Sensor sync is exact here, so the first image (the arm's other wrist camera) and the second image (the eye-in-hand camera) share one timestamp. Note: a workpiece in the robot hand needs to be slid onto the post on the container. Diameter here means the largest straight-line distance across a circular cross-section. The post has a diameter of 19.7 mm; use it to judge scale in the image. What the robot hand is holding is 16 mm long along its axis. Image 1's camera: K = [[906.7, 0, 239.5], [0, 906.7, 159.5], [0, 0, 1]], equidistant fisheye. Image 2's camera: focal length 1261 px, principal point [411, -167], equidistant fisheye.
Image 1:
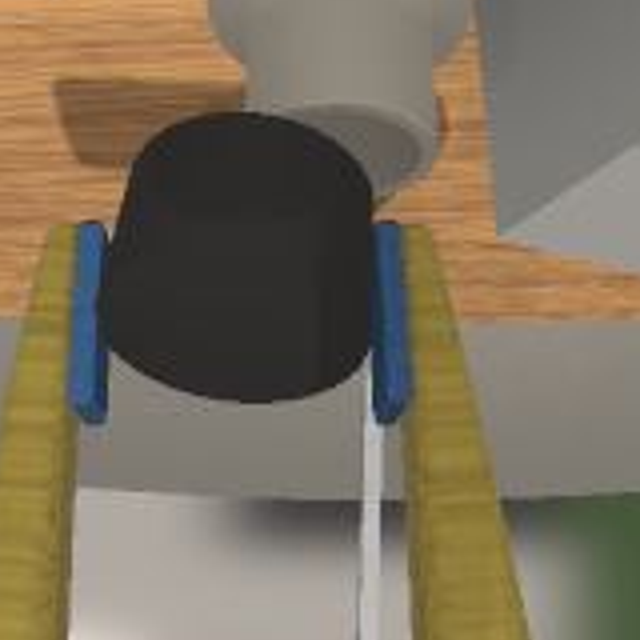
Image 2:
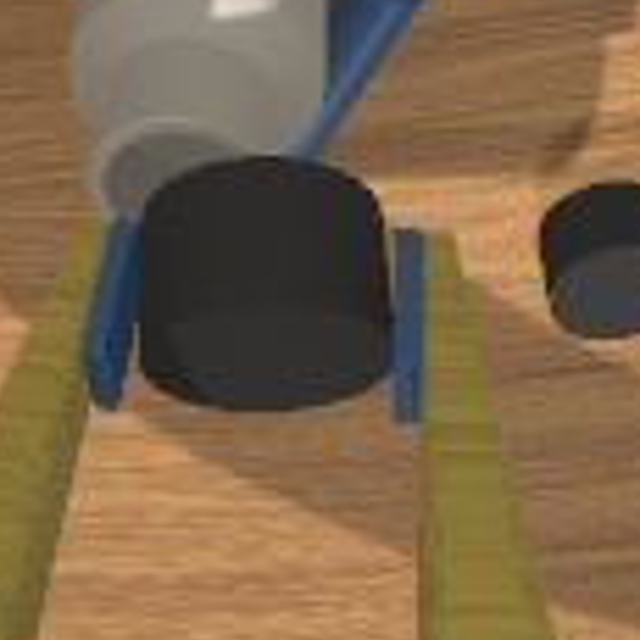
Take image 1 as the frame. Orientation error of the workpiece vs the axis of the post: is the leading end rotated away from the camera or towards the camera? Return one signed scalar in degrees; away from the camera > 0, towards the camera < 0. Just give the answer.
+14
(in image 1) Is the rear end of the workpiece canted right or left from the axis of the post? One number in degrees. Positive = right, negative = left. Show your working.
Leading end at [250, 200]
10 mm back along its center line: [238, 282]
If it were straight, that would be at [245, 296]
The difference has a component of 5.7 px left
At about 10.96 px/mm, that's 5.7 / 10.96 = 0.5 mm
Its rear end leans asin(0.5 / 10) = 3° that way, so its leading end points right
Answer: -3
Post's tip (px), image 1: [340, 157]
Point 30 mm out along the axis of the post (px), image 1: [336, 458]
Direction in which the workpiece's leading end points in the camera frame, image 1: [0.12, -0.71, 0.69]
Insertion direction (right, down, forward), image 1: [0.06, -0.86, 0.50]
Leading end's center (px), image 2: [261, 221]
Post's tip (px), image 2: [180, 191]
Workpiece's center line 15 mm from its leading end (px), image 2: [268, 357]
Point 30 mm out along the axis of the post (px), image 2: [150, 426]
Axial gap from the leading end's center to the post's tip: 5.0 mm
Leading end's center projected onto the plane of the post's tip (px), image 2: [263, 187]
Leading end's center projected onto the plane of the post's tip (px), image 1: [253, 155]
